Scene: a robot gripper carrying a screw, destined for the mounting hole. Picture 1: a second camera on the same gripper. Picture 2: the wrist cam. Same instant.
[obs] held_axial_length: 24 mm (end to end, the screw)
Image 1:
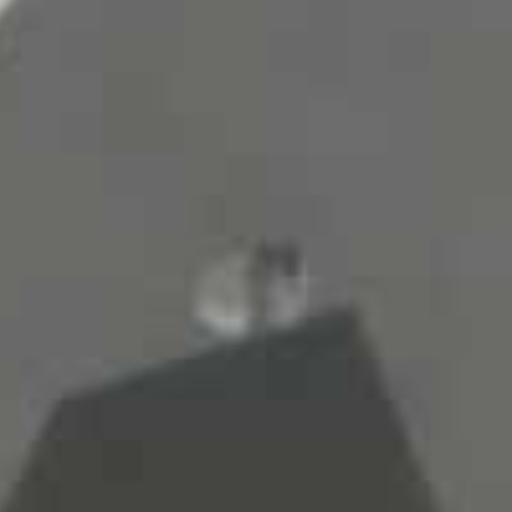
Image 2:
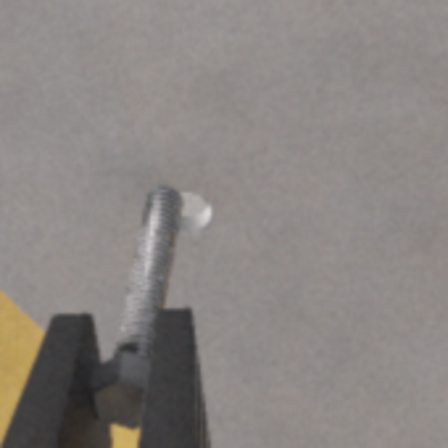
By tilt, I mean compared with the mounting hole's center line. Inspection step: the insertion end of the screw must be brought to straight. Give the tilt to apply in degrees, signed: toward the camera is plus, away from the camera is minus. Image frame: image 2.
-3°
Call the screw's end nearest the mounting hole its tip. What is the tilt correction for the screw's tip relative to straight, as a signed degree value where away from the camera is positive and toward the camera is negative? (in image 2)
+3°
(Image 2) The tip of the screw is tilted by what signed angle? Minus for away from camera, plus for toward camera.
+3°
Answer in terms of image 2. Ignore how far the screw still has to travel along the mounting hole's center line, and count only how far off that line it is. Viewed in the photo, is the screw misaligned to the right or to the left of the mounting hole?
Left
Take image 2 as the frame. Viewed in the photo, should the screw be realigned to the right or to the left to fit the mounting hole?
Right
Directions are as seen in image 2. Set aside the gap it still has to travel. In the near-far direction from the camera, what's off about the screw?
It's too near the camera.
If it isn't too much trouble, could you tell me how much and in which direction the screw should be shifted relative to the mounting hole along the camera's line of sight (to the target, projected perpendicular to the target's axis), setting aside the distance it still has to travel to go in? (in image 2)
2 mm away from the camera
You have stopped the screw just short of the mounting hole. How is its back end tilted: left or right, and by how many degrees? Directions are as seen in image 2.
Left, 3°
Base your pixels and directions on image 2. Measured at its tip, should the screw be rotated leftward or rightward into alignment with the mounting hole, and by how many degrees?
Leftward, 3°
